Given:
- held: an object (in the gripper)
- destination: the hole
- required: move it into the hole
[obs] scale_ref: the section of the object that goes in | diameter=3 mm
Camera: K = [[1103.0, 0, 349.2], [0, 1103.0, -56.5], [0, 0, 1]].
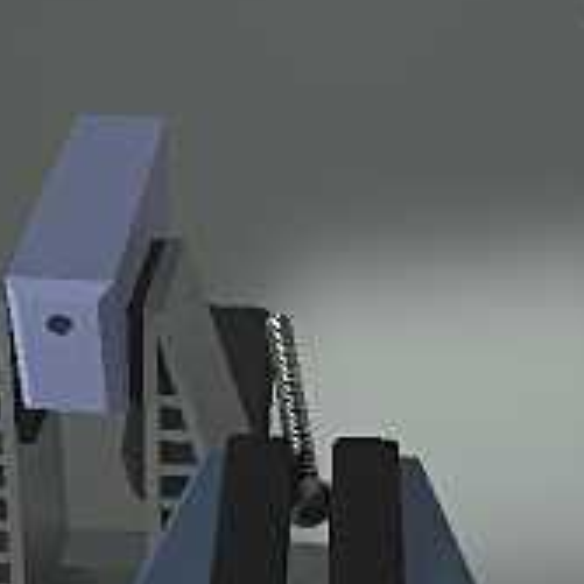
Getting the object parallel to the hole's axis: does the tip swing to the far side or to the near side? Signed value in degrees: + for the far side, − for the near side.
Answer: -6

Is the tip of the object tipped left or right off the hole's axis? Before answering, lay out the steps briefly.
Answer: Tip at (278, 322)
20 mm back along its center line: (302, 464)
If it were straight, that would be at (257, 472)
The difference has a component of 40.2 px right
At about 9.81 px/mm, that's 40.2 / 9.81 = 4.1 mm
Its back end leans asin(4.1 / 20) = 12° that way, so its tip points left
=> left

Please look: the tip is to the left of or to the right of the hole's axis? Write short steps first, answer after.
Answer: Tip at (278, 322), hole at (60, 325)
Gap along the axis ≈ 6.5 mm
Pushed straight in, it lands at (283, 282)
Its miss has a component of 205.4 px right
Scale that way ≈ 8.03 px/mm
Offset = 205.4 / 8.03 = 25.6 mm
=> right

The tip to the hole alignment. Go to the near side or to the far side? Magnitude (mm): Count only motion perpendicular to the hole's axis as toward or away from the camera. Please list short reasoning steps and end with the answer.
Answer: Tip at (278, 322), hole at (60, 325)
Gap along the axis ≈ 6.5 mm
Pushed straight in, it lands at (283, 282)
Its miss has a component of 90.9 px to the near side
Scale that way ≈ 5.85 px/mm
Offset = 90.9 / 5.85 = 15.5 mm
=> far side, 15.5 mm

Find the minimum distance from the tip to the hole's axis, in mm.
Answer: 29.9 mm
